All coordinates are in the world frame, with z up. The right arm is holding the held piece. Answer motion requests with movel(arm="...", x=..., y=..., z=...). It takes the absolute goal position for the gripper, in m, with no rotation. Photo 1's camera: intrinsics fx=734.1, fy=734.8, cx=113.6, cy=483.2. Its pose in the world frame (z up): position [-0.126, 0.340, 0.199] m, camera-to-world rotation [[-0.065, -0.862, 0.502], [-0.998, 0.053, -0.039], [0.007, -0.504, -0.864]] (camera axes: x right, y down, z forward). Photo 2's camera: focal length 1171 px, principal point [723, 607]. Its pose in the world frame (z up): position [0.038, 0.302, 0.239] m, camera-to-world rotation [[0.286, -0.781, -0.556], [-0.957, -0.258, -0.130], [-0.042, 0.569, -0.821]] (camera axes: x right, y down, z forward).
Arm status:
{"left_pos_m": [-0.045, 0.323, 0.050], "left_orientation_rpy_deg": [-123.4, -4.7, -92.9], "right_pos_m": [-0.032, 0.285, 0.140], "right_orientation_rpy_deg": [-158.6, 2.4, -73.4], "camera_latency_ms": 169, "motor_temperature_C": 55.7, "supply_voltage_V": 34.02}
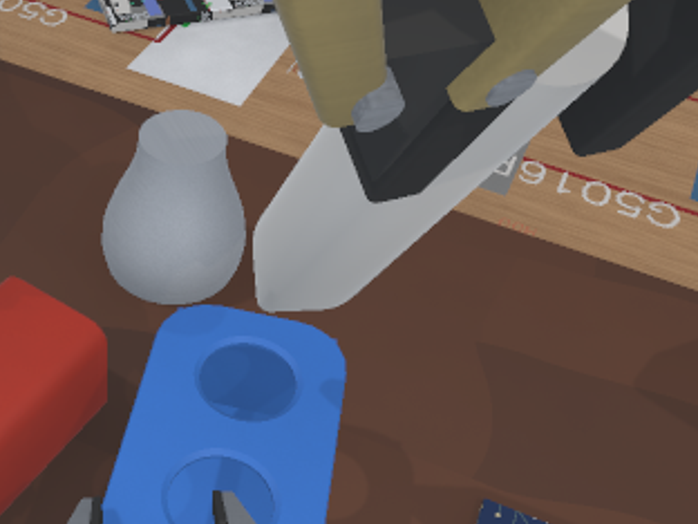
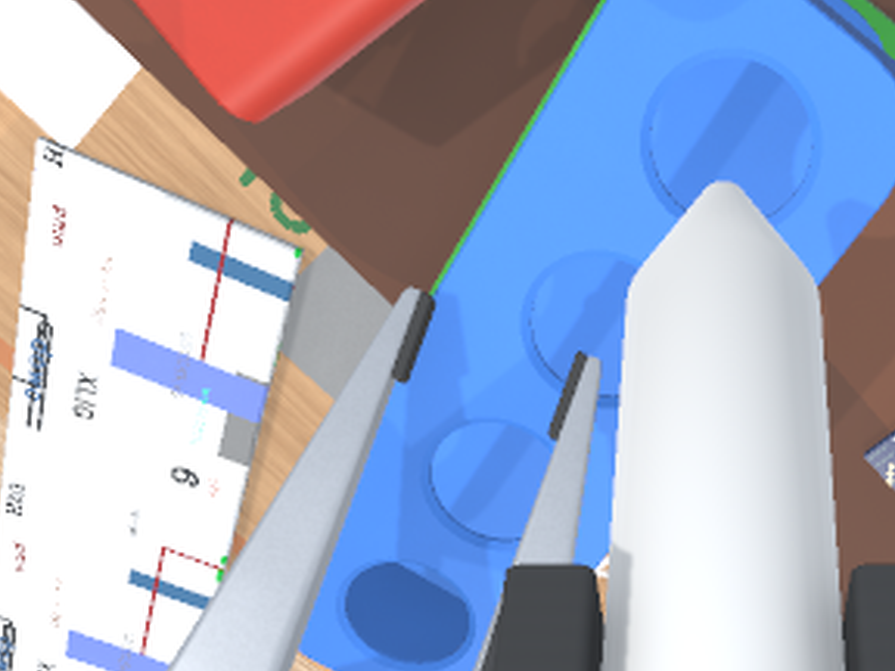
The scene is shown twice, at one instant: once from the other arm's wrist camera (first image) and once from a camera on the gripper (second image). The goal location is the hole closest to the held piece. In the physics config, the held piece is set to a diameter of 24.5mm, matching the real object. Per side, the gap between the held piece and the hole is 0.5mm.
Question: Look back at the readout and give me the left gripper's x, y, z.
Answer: [-0.045, 0.323, 0.050]
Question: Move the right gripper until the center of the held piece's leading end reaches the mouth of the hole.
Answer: movel(arm="right", x=-0.032, y=0.285, z=0.111)
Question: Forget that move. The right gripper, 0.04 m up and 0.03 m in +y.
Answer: movel(arm="right", x=-0.032, y=0.315, z=0.180)
